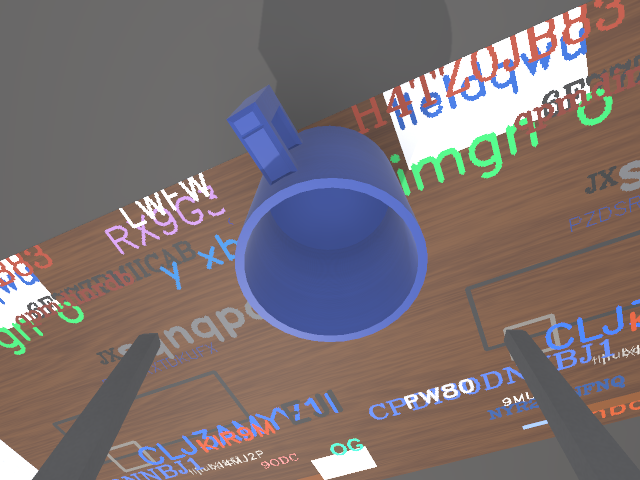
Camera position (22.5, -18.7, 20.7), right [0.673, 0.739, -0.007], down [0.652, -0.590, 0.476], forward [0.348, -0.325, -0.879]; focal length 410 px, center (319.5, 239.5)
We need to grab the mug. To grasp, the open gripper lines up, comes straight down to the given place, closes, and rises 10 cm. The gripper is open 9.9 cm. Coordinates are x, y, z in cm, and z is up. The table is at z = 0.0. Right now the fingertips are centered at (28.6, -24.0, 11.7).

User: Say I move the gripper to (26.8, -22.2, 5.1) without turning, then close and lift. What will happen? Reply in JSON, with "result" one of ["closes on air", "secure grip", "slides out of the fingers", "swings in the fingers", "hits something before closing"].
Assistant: {"result": "secure grip"}

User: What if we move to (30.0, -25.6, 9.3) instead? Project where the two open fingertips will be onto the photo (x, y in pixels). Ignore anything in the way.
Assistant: (185, 340) and (459, 337)

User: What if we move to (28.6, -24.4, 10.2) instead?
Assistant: (166, 314) and (475, 311)

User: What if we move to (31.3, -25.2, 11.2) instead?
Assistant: (207, 393) and (508, 391)

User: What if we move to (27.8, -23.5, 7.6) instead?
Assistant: (188, 244) and (460, 240)

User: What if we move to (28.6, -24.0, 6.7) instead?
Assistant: (202, 253) and (454, 249)
